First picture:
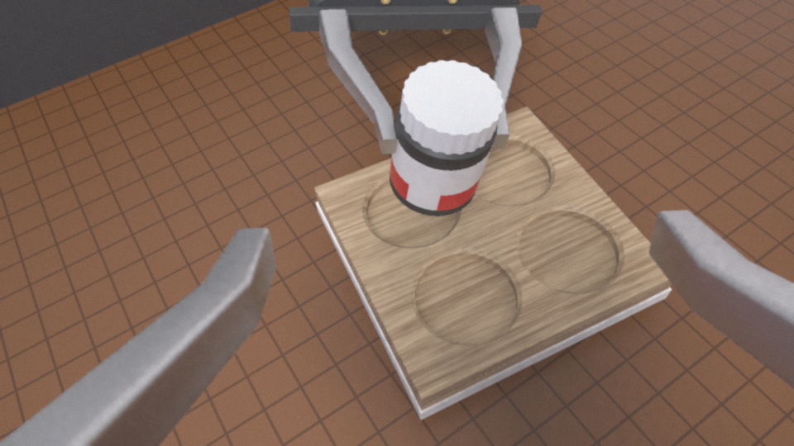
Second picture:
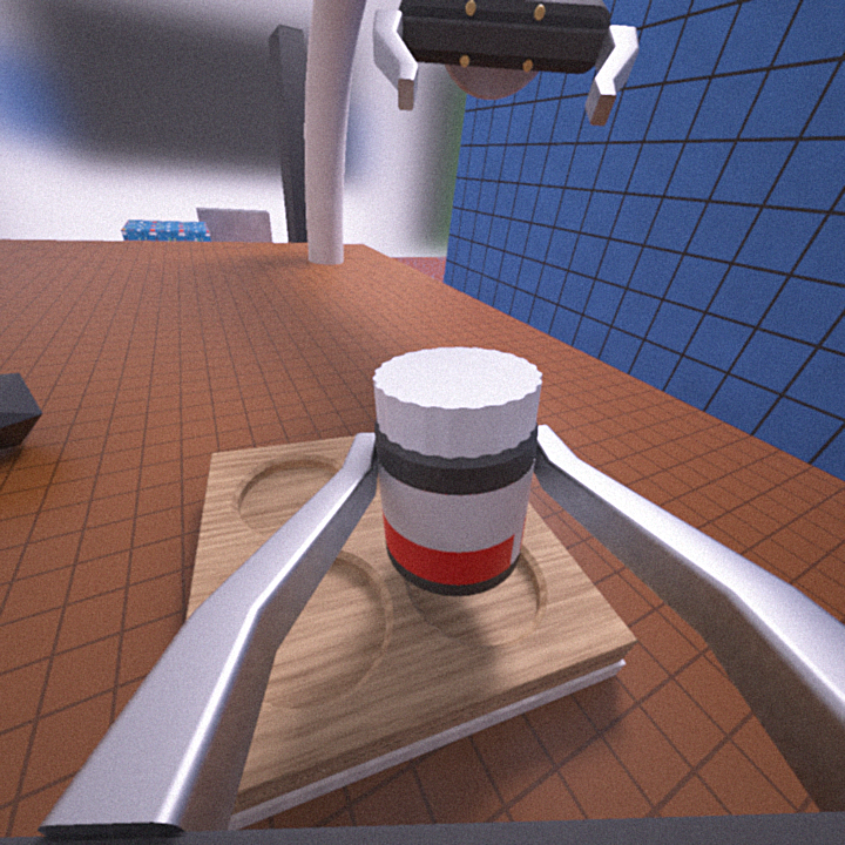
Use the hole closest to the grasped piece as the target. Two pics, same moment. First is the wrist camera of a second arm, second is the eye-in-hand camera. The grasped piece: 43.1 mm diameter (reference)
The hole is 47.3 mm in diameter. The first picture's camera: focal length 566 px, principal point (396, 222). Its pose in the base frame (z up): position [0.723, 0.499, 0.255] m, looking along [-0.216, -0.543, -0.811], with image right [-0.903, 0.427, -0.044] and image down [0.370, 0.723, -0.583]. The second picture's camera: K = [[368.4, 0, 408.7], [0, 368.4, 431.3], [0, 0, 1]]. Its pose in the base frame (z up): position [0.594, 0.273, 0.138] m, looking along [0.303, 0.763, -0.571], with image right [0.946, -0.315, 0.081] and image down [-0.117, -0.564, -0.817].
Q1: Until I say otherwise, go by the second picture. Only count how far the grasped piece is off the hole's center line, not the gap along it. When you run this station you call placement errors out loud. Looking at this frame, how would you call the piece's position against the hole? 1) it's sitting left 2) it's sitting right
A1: 1

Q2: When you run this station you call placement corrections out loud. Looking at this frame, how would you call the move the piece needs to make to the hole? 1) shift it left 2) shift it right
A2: 2

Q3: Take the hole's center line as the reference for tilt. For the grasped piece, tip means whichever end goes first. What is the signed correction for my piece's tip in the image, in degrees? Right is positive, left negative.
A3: -8°

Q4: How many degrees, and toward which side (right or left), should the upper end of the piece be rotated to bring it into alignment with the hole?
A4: 8° to the right

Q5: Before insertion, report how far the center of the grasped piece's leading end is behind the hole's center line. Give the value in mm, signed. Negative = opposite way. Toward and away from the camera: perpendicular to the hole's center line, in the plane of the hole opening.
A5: -4.3

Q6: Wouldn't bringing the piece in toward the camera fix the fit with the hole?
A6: No

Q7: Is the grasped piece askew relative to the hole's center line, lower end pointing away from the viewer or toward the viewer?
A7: toward

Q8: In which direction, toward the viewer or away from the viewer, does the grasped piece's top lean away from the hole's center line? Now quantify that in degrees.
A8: 3° away

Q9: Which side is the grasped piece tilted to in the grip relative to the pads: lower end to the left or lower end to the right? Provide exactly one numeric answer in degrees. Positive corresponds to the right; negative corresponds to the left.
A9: 0
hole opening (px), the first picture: (411, 206)
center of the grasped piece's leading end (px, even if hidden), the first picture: (432, 181)
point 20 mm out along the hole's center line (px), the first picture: (410, 181)
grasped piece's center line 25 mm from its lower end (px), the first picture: (440, 149)
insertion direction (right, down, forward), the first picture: [0.04, 0.58, 0.81]
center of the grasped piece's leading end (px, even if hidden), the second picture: (451, 542)
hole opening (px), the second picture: (474, 573)
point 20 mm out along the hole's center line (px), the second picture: (485, 537)
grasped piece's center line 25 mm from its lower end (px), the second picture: (453, 481)
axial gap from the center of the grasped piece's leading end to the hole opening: 17.4 mm
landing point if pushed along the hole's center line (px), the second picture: (444, 574)
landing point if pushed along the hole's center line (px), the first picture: (432, 202)

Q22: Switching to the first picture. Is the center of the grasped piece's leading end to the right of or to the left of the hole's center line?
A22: right

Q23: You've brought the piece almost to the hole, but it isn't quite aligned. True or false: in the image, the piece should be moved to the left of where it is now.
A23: True
